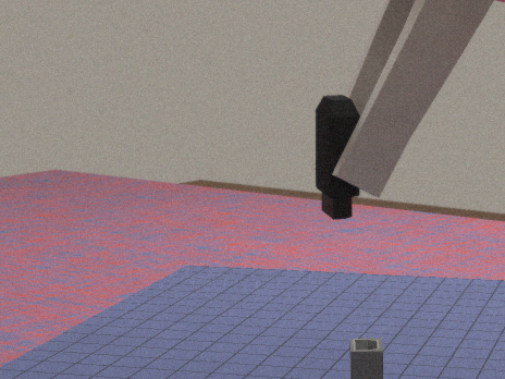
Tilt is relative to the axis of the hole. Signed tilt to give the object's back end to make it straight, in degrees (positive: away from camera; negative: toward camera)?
+4°
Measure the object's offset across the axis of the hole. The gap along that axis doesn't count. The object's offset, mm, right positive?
-11.1 mm
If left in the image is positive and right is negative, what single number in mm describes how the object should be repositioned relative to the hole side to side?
-11.1 mm
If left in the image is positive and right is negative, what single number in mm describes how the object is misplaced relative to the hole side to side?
+11.1 mm
